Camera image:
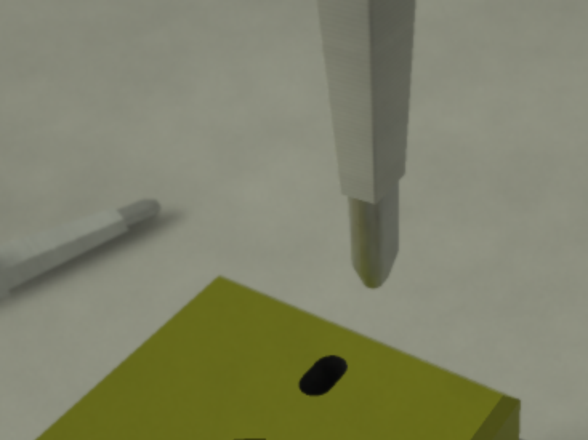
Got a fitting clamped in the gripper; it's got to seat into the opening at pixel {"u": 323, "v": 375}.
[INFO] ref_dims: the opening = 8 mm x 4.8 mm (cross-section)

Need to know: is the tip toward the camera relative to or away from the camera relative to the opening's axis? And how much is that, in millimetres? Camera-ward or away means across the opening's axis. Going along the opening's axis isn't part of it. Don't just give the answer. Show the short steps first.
Tip at x=376, y=279, opening at x=323, y=375
Gap along the axis ≈ 17.0 mm
Pushed straight in, it lands at x=391, y=376
Its miss has a component of 13.0 px toward the camera
Scale that way ≈ 5.32 px/mm
Offset = 13.0 / 5.32 = 2.4 mm
=> 2.4 mm toward
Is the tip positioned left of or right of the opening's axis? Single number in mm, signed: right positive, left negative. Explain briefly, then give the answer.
Tip at x=376, y=279, opening at x=323, y=375
Gap along the axis ≈ 17.0 mm
Pushed straight in, it lands at x=391, y=376
Its miss has a component of 66.5 px right
Scale that way ≈ 7.33 px/mm
Offset = 66.5 / 7.33 = 9.1 mm
=> 9.1
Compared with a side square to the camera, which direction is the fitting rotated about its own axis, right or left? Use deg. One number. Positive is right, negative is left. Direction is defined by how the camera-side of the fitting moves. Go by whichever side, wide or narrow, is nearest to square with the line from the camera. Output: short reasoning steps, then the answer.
Across its tip, its midline runs from x=367, y=276 to x=384, y=281
Square to the camera, that would run from x=366, y=279 to x=385, y=279
So it's rolled about 27° left
=> -27
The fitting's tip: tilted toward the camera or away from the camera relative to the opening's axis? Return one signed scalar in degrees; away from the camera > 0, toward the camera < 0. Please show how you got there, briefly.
If it were straight, the fitting would be seen about 50° from end-on
It's seen about 55° from end-on
Its tail end leans 55 - 50 = 5° away from the camera, so its tip points toward the camera
=> -5
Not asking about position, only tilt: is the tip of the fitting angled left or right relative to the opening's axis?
Left
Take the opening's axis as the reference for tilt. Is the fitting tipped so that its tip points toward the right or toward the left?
Its tip points toward the left.
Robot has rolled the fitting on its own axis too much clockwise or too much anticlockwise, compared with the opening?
anticlockwise
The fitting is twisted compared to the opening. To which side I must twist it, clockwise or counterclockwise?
Clockwise
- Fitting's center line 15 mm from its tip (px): x=372, y=160
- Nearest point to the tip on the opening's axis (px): x=298, y=278
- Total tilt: 7°
